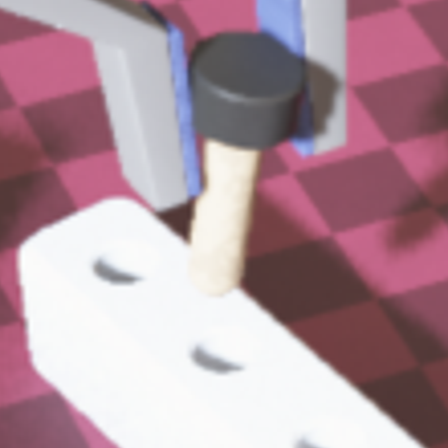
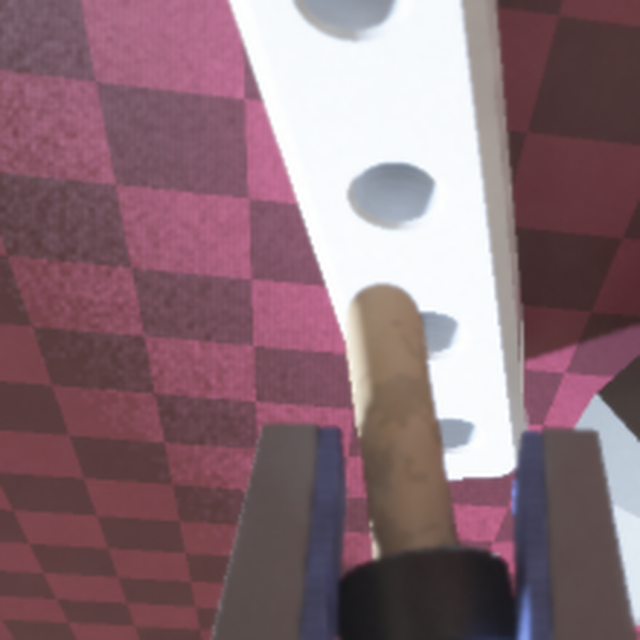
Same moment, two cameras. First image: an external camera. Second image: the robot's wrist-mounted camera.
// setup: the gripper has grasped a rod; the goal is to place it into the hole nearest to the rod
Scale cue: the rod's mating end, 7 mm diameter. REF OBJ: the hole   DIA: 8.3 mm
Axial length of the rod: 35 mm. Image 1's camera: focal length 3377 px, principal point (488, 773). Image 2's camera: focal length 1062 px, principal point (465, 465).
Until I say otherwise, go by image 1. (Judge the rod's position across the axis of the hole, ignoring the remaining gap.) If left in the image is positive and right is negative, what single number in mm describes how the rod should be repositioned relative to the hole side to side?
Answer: -1 mm

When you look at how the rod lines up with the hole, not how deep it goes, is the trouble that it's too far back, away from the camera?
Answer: No

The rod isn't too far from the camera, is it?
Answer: No, it isn't.

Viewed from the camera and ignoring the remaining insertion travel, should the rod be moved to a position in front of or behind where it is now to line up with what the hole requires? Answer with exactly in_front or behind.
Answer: behind

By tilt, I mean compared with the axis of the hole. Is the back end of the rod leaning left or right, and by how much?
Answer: Right, 10.5°

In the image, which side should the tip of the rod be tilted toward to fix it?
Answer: Right

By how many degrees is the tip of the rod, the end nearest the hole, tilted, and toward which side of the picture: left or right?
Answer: 10.5° to the left
